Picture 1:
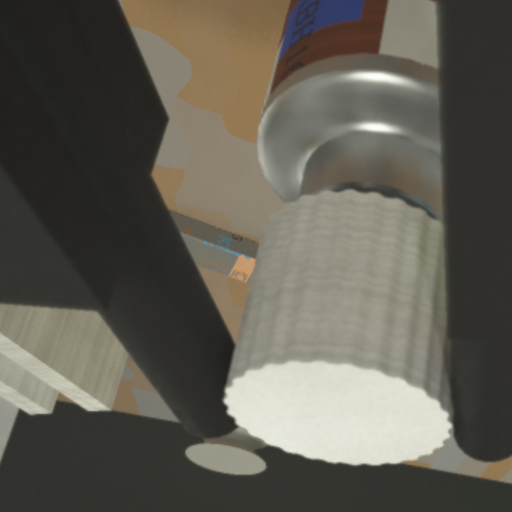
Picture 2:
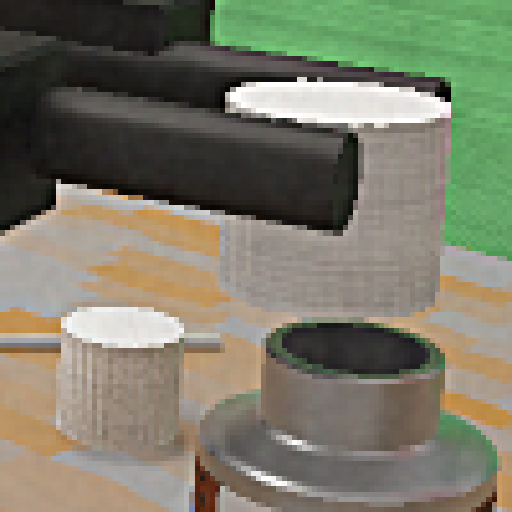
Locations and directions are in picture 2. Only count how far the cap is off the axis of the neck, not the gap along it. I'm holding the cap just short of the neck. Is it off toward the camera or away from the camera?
It's off away from the camera.
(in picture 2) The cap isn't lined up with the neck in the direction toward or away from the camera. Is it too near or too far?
Too far
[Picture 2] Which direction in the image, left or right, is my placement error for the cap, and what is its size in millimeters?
Left, 4 mm
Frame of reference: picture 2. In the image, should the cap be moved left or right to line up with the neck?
Right
